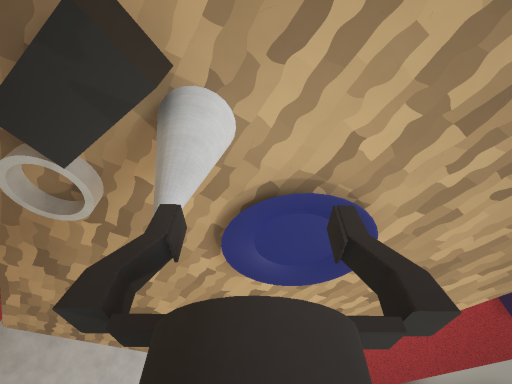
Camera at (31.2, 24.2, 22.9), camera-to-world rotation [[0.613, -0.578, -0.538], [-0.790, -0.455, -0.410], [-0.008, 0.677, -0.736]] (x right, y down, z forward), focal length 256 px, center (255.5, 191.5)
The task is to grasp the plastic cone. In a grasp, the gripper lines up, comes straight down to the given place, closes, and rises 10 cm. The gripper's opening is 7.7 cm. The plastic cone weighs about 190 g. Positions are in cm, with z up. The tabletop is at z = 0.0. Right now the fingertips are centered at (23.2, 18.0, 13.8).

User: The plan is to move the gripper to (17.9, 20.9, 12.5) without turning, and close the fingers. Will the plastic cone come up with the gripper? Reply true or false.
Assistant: true

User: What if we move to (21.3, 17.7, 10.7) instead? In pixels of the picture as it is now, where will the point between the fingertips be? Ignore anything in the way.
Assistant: (242, 198)

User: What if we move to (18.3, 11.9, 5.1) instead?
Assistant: (275, 202)

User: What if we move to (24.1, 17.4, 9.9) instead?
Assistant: (273, 167)

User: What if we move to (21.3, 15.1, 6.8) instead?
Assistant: (271, 179)

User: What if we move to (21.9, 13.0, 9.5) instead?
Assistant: (298, 210)

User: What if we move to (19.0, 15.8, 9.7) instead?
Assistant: (246, 217)

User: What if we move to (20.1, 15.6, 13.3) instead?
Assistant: (256, 251)

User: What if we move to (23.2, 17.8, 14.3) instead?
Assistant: (260, 226)
